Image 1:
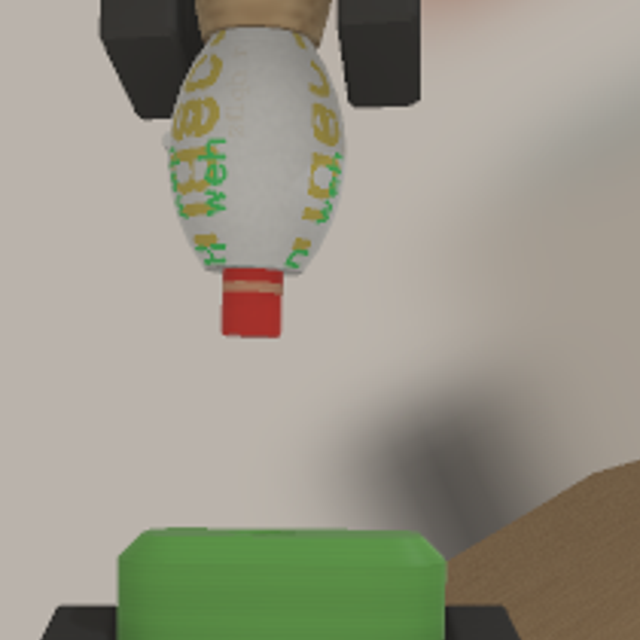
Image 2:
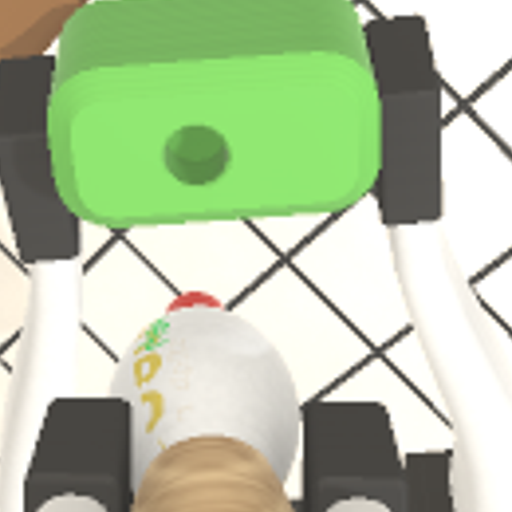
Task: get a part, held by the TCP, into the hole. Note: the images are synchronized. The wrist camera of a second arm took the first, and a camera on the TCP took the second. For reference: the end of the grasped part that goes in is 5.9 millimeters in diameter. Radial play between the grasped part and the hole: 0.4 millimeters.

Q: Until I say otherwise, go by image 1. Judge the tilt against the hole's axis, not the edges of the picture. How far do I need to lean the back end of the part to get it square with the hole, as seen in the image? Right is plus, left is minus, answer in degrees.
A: -1.9°
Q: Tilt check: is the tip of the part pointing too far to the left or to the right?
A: left
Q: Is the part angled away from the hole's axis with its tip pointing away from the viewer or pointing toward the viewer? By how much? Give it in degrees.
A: away, 1.3 deg
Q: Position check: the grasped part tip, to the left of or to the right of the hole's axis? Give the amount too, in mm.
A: left, 1.3 mm
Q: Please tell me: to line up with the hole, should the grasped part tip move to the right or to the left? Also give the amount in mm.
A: right, 1.3 mm
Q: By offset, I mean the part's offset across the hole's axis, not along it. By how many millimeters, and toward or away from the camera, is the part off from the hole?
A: 7.2 mm toward the camera.
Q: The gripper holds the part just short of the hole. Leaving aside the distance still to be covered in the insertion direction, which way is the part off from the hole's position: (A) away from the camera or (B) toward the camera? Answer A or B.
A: B
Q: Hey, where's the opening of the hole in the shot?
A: (262, 532)
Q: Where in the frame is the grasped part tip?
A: (250, 336)
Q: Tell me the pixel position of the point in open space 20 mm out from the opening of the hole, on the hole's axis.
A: (263, 339)
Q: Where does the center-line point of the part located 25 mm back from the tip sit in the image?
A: (260, 65)
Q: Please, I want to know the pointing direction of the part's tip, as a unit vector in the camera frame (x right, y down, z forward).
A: [-0.04, 0.98, 0.17]
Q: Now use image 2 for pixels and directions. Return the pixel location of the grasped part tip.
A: (195, 316)
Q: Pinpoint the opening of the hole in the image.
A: (195, 157)
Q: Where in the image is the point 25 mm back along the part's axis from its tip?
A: (207, 474)
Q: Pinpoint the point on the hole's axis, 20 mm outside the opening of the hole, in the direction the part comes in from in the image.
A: (197, 250)
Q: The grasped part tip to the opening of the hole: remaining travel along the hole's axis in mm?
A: 19.7 mm
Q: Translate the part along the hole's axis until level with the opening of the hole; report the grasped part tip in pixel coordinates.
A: (193, 220)
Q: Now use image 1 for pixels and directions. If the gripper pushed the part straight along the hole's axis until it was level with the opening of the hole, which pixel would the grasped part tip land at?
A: (250, 537)
